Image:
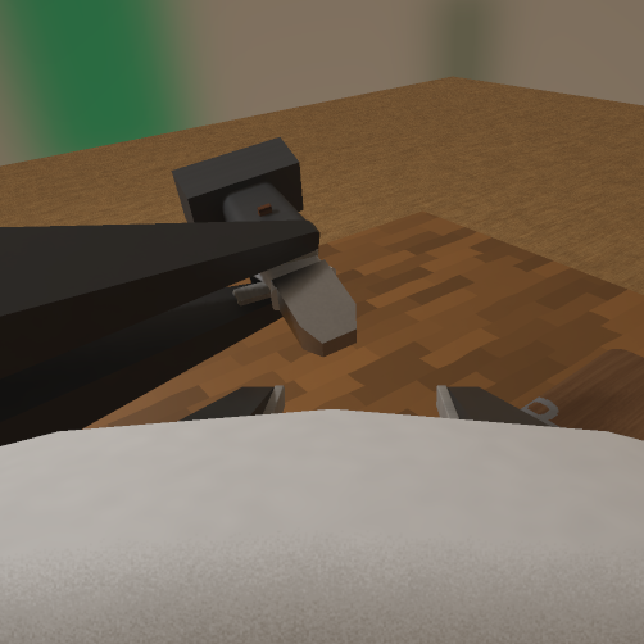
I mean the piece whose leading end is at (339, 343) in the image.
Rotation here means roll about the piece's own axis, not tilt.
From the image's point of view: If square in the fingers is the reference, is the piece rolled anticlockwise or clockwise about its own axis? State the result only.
Anticlockwise
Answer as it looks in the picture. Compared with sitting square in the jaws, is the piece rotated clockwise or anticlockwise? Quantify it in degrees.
7.7° anticlockwise
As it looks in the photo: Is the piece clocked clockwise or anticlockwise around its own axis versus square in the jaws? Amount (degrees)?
7.7° anticlockwise
